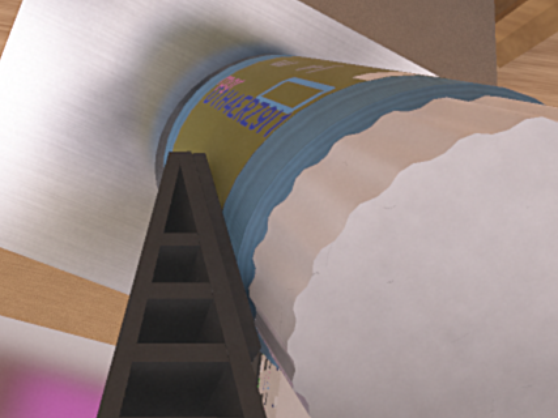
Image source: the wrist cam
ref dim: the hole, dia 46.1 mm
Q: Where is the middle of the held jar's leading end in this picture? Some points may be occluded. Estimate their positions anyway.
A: x=260, y=157

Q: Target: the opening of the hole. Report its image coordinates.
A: x=254, y=158

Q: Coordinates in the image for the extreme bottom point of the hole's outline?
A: x=237, y=245

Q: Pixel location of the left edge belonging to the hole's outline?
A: x=155, y=158

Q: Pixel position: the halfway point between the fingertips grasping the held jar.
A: x=326, y=188

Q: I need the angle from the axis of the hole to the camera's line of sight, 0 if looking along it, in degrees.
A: 29°

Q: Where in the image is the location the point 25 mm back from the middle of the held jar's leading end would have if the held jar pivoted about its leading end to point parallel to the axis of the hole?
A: x=311, y=203

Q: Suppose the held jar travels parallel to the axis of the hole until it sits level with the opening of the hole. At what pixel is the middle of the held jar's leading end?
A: x=255, y=153

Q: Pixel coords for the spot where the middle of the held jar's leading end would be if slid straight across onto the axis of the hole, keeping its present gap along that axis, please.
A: x=259, y=162

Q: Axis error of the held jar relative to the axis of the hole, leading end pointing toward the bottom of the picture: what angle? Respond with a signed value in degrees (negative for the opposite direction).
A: 5

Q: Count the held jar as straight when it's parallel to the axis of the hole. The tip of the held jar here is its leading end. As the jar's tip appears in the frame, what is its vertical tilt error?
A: Tip tilted down

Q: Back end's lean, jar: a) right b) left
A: b

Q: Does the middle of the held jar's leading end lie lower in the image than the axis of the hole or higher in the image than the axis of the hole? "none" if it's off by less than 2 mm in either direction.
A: none

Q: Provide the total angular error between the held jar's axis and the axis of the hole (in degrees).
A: 5°
